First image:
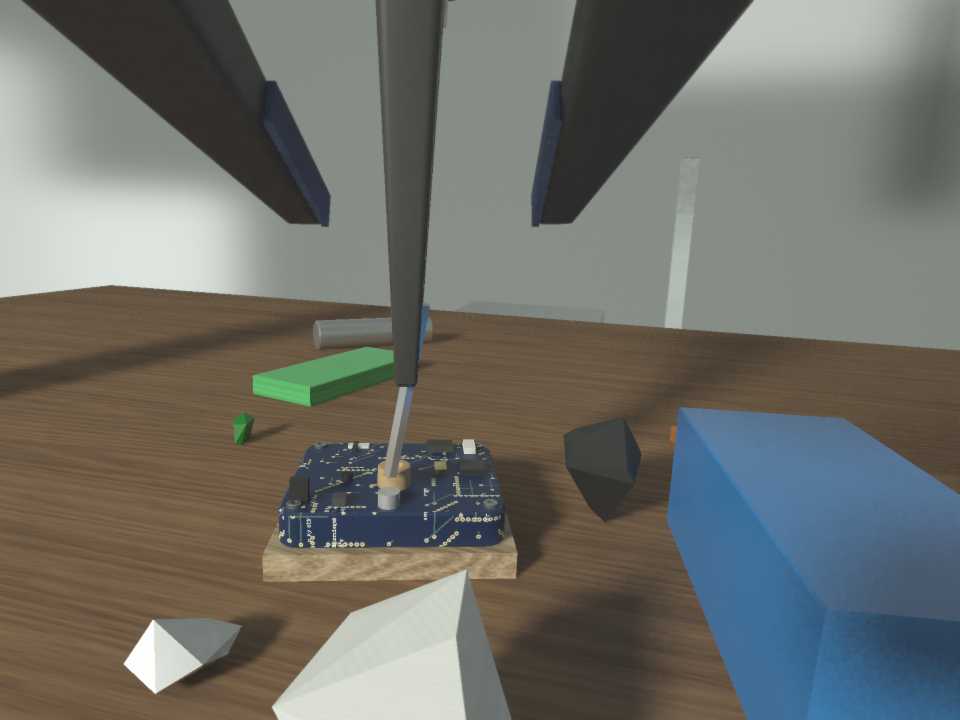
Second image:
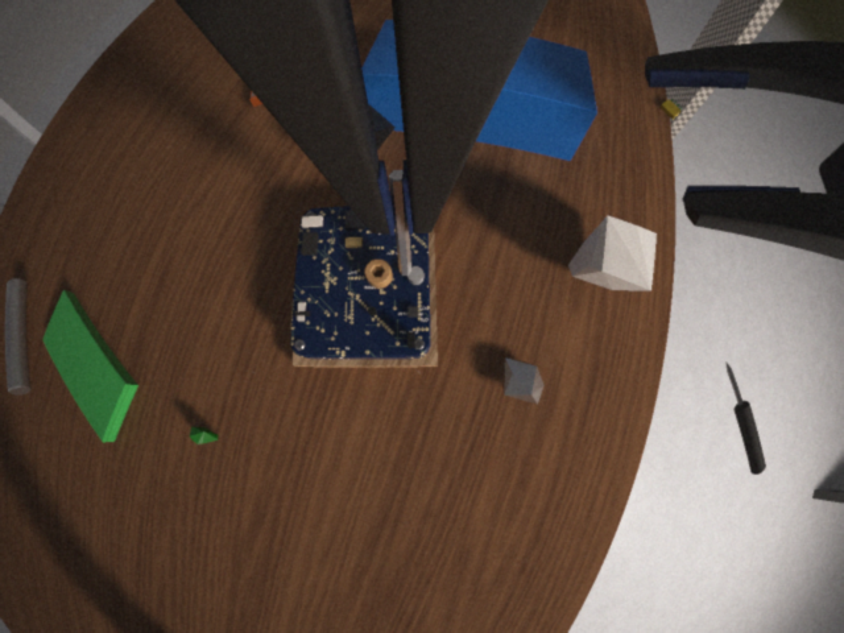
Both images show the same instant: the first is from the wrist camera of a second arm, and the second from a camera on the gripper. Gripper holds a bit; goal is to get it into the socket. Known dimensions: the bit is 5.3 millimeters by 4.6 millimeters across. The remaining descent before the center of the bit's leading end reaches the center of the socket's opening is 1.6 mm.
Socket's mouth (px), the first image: (394, 465)
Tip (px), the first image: (389, 475)
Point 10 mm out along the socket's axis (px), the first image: (394, 438)
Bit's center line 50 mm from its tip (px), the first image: (417, 334)
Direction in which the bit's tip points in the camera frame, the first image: [-0.21, 0.96, 0.20]
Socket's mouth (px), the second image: (377, 271)
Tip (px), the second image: (405, 271)
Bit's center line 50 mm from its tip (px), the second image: (399, 196)
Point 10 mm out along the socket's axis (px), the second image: (374, 263)
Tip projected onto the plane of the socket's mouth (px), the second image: (405, 272)
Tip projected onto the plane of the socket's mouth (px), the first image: (389, 479)

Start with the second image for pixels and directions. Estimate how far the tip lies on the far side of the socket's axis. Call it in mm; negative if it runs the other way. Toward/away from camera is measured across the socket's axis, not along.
-4.5

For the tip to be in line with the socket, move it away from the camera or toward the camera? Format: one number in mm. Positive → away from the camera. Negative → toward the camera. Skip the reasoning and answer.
4.5

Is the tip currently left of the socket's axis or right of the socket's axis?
Right

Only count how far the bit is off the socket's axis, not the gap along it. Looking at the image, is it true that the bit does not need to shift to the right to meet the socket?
Yes

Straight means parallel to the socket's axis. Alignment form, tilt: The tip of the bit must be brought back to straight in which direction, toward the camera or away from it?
The tip must be brought back 9.0° away from the camera.

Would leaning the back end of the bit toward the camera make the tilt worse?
No

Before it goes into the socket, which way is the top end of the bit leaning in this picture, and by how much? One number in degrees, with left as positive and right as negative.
-3.7°

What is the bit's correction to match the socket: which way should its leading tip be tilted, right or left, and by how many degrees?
Right, 3.7 degrees

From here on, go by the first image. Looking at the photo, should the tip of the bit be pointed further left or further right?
It should be pointed further right.

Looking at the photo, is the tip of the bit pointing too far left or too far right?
It's pointing too far left.

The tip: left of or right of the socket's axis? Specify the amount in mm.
Left, 1.5 mm

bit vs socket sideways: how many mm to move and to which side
1.5 mm, right
